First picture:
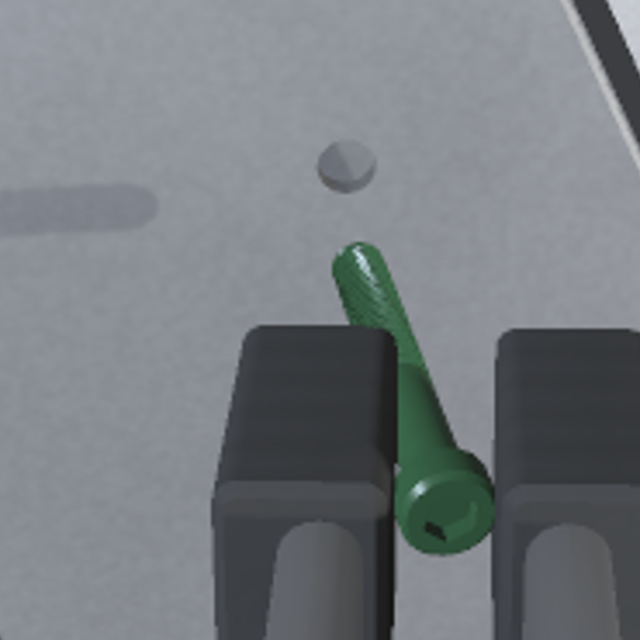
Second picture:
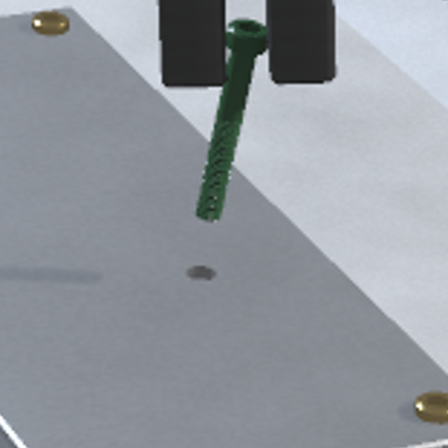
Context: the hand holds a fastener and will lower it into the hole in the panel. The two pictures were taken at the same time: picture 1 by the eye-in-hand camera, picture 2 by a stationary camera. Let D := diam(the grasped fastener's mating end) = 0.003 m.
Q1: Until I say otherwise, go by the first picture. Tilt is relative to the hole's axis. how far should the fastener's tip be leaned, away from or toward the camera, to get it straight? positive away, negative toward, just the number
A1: +3°
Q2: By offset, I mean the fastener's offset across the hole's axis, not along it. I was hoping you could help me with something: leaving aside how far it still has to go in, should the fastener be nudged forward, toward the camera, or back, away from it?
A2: forward
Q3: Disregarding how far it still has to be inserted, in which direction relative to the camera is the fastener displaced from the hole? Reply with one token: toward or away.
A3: away
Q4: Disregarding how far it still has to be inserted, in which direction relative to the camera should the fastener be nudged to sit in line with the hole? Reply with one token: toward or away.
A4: toward
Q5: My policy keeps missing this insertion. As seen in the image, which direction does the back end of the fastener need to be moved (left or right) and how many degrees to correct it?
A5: Left, 7 degrees
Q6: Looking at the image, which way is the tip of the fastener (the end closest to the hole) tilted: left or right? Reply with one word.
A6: left
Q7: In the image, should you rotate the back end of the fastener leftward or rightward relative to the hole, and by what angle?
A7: Leftward, 7°
